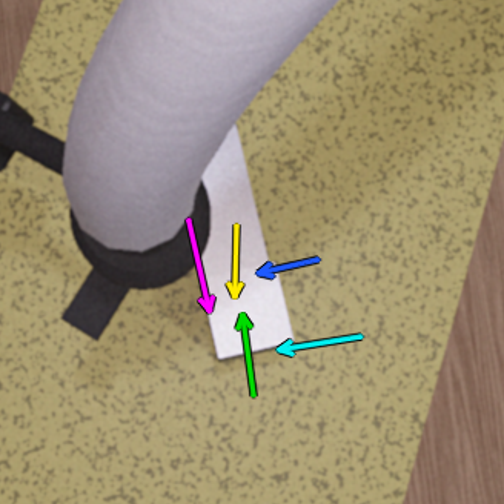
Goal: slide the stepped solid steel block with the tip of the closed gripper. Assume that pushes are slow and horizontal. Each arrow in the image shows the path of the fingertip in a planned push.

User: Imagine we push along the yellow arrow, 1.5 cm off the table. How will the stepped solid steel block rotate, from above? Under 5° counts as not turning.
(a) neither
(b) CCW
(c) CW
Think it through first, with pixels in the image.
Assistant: The push goes from (236, 225) to (234, 296).
In the image, it goes mostly down.
The center of mass is at (236, 276).
The push's line passes through the center of mass.
Pushing down, through the center of mass, slides it with almost no turn.
Answer: a
